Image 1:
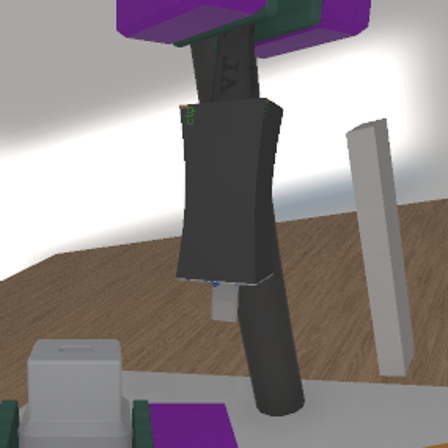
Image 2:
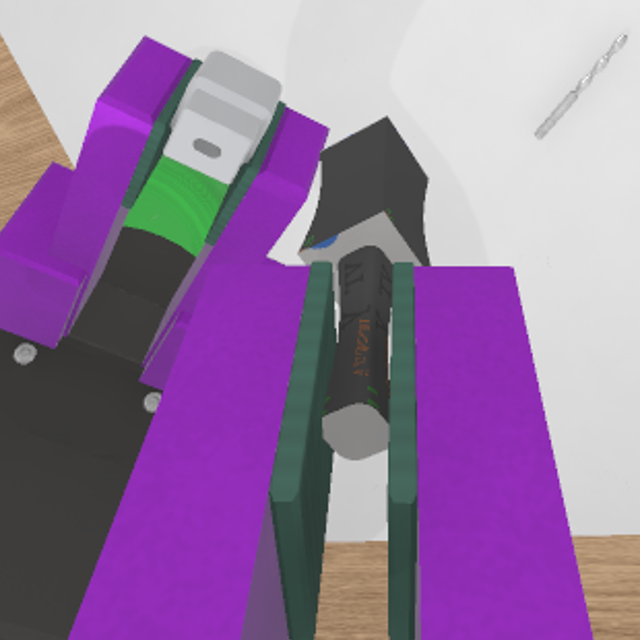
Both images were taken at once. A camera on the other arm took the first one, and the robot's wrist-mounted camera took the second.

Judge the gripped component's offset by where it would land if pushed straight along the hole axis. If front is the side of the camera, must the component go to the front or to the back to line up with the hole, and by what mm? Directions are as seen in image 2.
To the back, 10.0 mm.

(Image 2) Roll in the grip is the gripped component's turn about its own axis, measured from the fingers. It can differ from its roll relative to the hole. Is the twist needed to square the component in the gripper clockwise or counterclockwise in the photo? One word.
clockwise

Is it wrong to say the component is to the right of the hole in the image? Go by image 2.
No

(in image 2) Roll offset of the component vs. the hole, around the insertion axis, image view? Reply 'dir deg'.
cw 29.5

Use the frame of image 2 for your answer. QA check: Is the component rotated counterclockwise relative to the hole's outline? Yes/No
No
